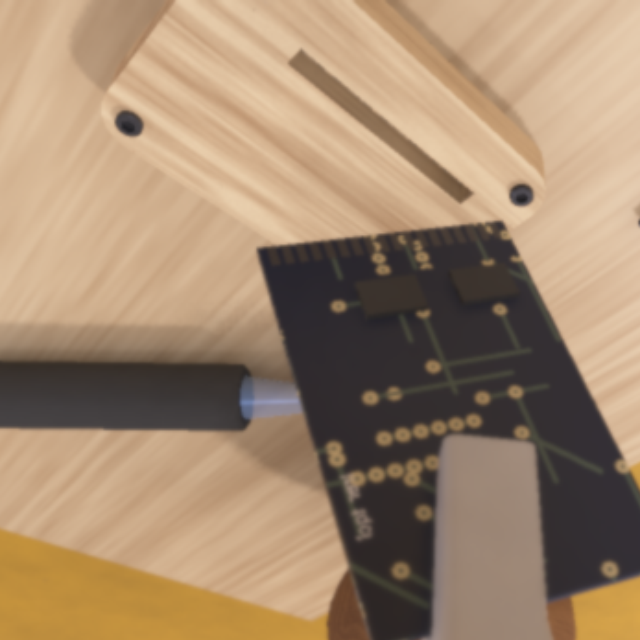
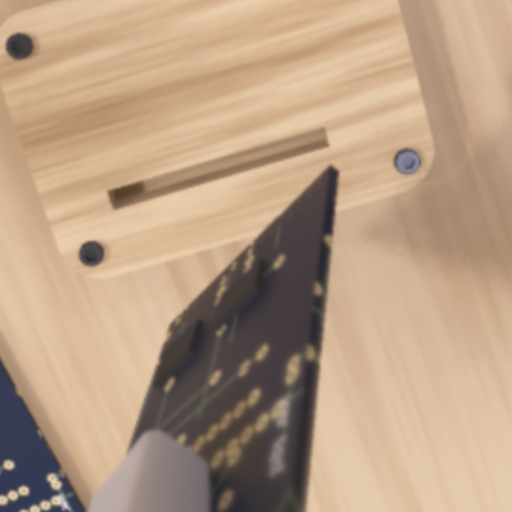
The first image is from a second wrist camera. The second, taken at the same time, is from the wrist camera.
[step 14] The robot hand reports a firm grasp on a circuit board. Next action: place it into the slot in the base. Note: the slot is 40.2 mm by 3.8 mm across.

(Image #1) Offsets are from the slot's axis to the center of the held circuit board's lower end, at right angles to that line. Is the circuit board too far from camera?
No

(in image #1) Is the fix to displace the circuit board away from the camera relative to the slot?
Yes

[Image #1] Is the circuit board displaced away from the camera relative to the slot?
No

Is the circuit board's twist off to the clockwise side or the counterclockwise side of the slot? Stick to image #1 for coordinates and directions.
counterclockwise

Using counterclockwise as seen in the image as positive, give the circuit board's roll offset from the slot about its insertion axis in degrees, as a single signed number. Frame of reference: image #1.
36

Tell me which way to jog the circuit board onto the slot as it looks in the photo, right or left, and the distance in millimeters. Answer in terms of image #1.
Left, 1.1 millimeters

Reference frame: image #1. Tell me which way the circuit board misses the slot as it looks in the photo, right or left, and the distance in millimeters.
Right, 1.1 millimeters

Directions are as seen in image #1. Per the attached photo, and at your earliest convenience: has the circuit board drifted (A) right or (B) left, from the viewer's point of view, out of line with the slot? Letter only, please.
A

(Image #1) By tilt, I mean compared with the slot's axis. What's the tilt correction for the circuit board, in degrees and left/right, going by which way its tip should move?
20° right
